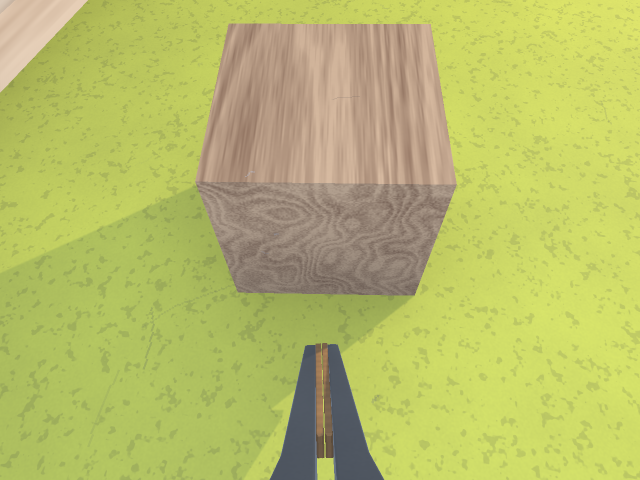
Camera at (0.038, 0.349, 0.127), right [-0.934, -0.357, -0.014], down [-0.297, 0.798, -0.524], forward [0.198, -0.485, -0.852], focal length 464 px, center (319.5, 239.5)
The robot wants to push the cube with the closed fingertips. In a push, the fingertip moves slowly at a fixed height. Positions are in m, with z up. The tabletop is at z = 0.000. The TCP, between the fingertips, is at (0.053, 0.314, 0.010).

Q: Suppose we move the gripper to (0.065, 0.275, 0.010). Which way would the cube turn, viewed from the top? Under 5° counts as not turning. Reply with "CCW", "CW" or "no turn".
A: no turn

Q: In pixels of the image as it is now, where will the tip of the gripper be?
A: (328, 220)

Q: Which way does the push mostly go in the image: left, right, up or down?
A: up

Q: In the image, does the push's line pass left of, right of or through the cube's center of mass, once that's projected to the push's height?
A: Through it

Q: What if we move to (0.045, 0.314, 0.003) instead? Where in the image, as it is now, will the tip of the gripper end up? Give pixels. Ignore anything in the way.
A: (348, 370)

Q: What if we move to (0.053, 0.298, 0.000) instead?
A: (341, 313)
